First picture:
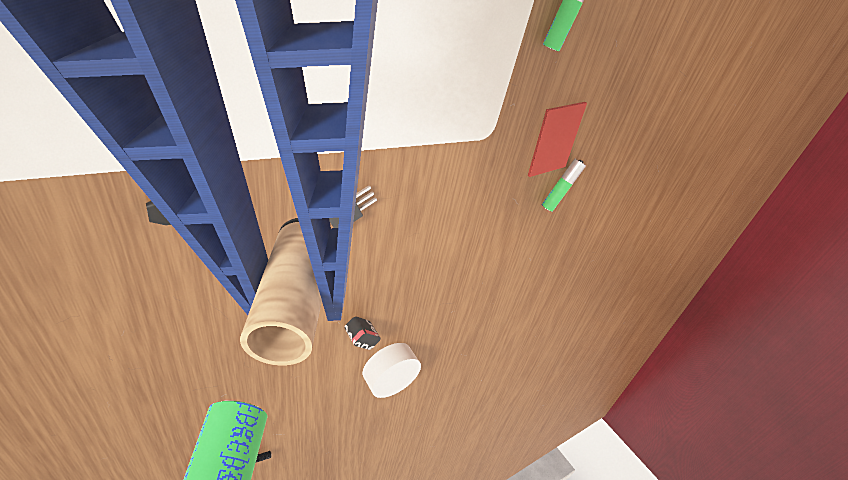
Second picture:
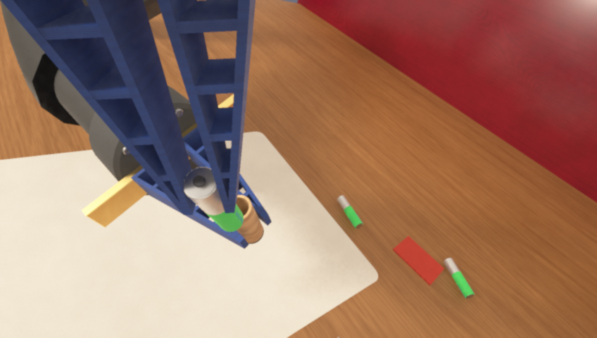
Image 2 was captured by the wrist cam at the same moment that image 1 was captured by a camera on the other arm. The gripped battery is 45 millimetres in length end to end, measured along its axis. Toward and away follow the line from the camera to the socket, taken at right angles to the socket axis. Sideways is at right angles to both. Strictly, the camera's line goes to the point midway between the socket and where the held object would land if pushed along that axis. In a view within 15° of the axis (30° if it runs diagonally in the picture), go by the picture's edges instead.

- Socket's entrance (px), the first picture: (276,344)
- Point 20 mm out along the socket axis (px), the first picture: (247,447)
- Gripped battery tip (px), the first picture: (239,410)
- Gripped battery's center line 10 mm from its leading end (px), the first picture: (221,468)
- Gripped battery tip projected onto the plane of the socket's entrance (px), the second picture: (237,227)
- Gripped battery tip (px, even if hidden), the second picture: (231,219)

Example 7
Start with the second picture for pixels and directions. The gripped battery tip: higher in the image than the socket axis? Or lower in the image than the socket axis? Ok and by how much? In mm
Lower, 9.9 mm
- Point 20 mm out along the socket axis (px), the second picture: (225,187)

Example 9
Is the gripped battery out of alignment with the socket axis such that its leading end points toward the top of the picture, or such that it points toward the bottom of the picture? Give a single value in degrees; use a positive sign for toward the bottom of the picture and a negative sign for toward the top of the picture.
-8.2
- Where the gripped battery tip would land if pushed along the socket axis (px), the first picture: (252,368)

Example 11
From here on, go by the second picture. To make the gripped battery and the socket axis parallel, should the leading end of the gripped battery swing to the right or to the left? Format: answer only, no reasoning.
Right

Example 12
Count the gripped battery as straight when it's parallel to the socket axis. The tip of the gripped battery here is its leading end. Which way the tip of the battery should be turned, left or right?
It should be turned to the right.
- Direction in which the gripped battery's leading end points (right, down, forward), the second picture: [0.02, 0.40, 0.91]
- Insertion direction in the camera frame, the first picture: [-0.03, -0.63, 0.78]
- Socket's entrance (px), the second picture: (237,207)

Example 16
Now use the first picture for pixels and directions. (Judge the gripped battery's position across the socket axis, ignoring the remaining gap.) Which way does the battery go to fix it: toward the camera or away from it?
Toward the camera, 9.5 mm.

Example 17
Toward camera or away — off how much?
9.5 mm away from the camera.
